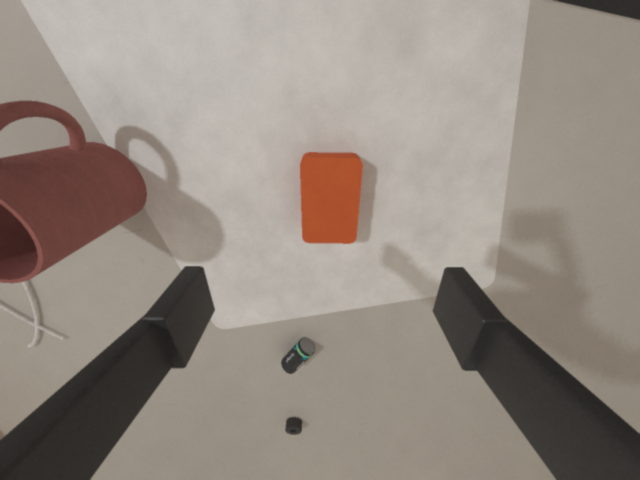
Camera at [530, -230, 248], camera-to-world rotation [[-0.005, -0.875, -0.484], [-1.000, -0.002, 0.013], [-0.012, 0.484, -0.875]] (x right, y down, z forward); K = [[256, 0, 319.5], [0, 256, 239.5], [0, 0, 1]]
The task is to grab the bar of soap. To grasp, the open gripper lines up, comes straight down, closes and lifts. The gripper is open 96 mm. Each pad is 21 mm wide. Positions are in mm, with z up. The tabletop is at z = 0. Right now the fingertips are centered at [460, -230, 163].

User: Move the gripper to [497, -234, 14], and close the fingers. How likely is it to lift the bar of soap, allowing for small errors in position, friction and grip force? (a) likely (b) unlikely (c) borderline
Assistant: b

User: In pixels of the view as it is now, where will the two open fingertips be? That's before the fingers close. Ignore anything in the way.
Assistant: [273, 143] and [384, 143]

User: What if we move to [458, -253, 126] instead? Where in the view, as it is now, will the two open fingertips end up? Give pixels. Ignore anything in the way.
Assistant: [279, 248] and [453, 249]

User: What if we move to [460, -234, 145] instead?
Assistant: [232, 264] and [431, 265]

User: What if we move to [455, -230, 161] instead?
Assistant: [214, 292] and [433, 294]

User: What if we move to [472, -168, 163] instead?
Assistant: [52, 264] and [289, 265]
